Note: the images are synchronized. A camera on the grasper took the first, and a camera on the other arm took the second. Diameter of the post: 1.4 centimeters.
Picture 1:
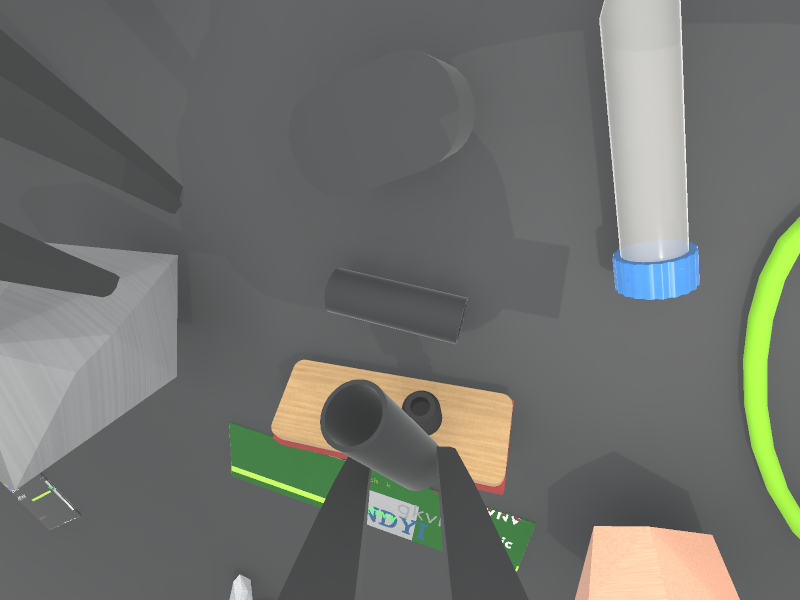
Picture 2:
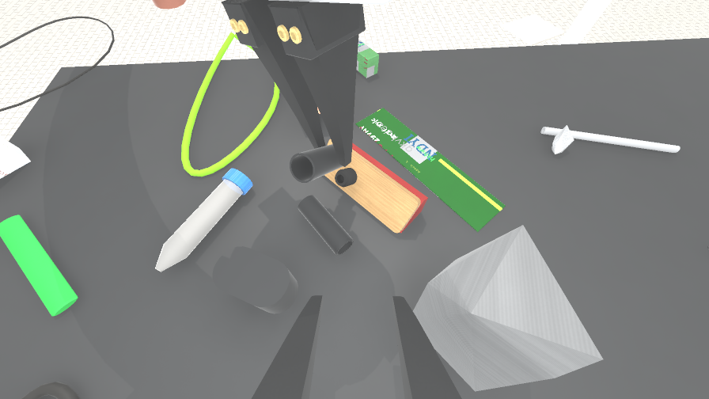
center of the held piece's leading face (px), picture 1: (417,462)
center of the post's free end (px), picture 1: (420,406)
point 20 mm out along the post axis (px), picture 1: (413,385)
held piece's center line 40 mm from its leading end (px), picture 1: (368,425)
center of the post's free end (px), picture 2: (340,178)
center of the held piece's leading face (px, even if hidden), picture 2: (340,154)
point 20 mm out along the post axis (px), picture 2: (323,183)
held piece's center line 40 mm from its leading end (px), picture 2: (310,165)
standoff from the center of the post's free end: 6 mm
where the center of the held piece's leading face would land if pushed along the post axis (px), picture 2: (346,153)
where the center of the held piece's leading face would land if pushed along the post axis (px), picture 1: (420,466)
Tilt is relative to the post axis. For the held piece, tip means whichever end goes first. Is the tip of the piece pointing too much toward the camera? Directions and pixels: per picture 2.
No
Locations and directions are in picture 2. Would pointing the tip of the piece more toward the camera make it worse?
No
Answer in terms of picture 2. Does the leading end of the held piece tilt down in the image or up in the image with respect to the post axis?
up
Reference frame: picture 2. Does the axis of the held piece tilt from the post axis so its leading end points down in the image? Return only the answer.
no
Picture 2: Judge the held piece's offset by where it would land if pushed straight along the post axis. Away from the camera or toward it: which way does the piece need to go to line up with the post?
away
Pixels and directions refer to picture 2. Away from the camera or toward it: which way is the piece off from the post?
toward
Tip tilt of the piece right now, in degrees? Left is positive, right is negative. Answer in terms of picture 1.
-10°
